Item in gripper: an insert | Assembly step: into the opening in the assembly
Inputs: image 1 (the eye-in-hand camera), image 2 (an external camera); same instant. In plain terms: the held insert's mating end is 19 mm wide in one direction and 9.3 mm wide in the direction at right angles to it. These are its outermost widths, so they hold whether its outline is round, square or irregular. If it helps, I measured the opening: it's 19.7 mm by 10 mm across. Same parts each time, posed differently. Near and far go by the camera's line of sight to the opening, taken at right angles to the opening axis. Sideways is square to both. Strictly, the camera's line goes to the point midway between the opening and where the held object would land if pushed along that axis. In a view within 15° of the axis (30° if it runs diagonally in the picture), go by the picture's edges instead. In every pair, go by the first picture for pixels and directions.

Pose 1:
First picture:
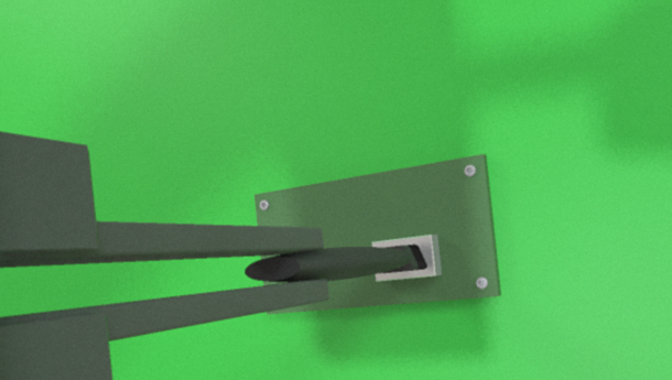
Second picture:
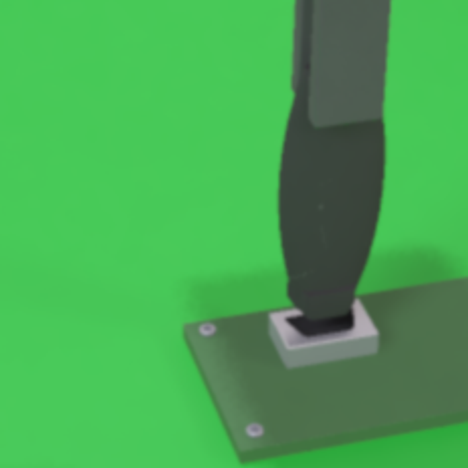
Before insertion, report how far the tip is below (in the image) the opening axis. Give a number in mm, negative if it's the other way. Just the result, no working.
0.0
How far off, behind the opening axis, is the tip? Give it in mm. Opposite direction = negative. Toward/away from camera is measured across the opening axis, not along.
0.0
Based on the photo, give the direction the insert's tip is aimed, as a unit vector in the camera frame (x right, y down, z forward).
[0.38, -0.04, 0.92]

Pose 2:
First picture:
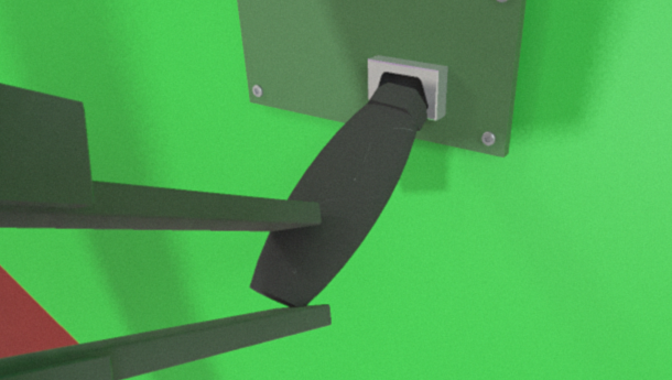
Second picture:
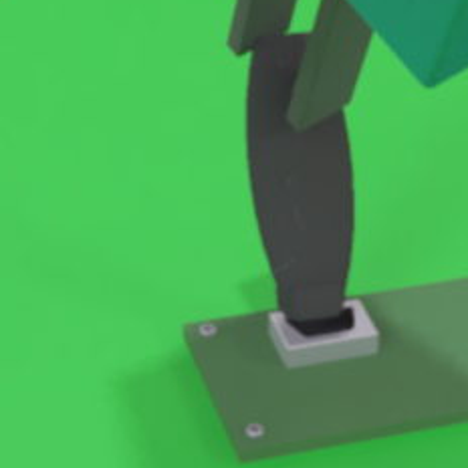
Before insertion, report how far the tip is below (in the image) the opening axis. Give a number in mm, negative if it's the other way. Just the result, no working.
1.4
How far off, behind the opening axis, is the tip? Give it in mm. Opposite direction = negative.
-1.5
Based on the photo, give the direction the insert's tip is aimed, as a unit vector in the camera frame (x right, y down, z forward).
[0.44, -0.82, 0.36]

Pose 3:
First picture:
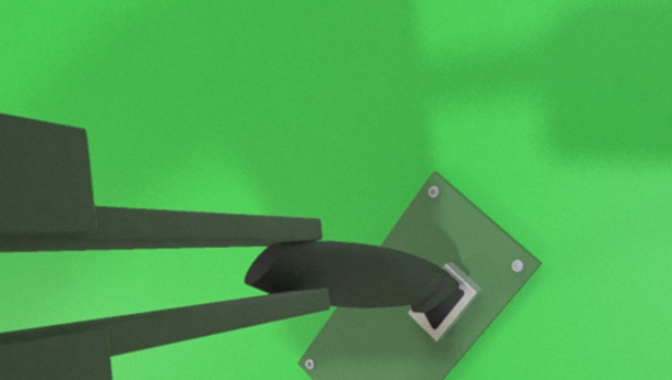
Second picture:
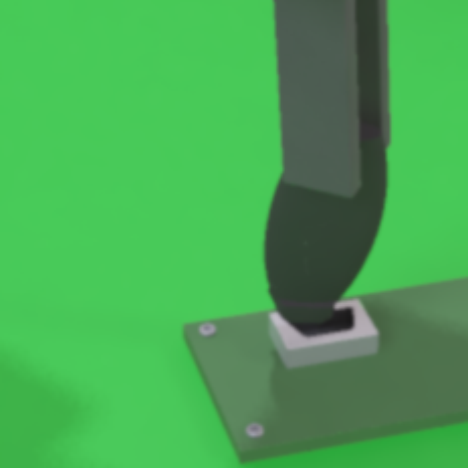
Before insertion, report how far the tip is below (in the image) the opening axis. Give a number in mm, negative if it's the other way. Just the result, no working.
-4.4
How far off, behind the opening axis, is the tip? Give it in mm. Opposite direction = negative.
-5.3
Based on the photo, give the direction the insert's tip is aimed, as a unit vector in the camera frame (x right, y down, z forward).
[0.63, 0.12, 0.76]

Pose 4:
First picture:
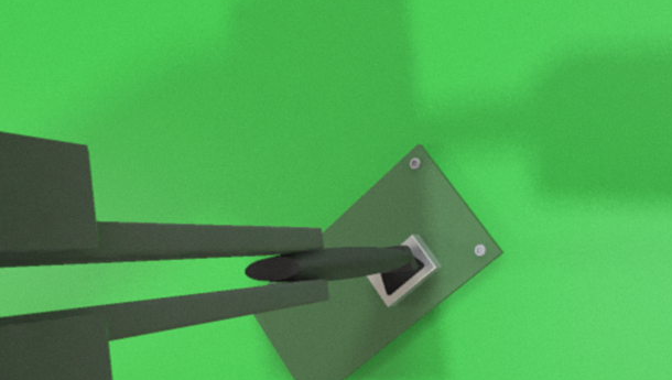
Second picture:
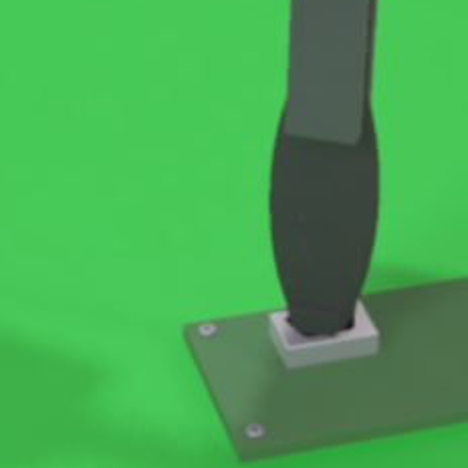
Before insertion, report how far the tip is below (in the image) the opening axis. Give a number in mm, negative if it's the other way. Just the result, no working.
-4.7
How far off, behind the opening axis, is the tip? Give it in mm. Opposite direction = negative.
-0.9
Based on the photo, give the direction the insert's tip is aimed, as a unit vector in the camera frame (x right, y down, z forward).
[0.38, -0.04, 0.92]
